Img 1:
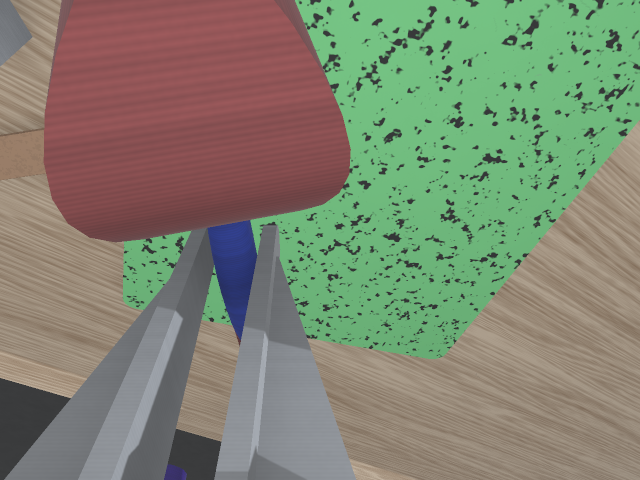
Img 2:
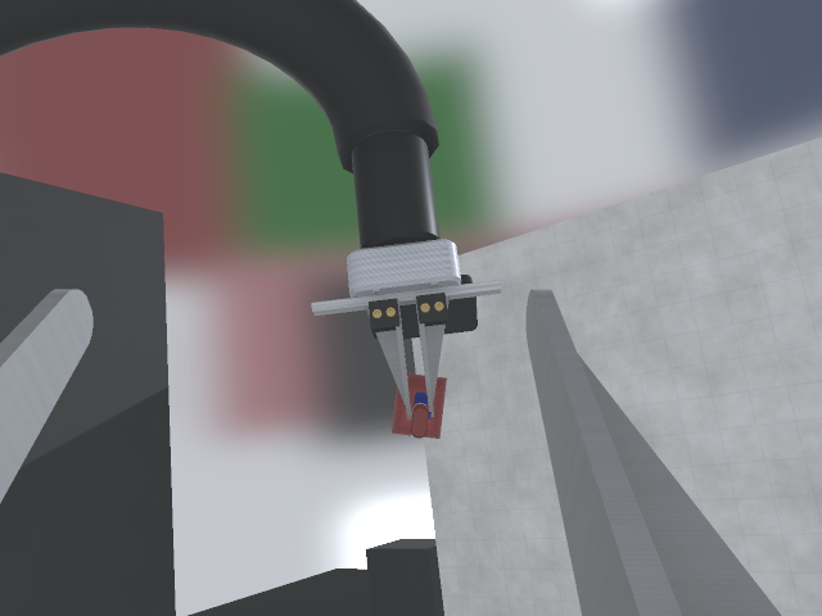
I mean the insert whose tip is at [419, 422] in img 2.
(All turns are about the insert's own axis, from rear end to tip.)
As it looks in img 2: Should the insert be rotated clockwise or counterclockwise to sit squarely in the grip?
Counterclockwise

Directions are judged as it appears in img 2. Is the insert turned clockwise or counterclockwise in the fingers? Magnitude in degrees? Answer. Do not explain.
Clockwise, 14°

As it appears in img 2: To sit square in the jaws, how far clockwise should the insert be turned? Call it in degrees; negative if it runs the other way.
-14
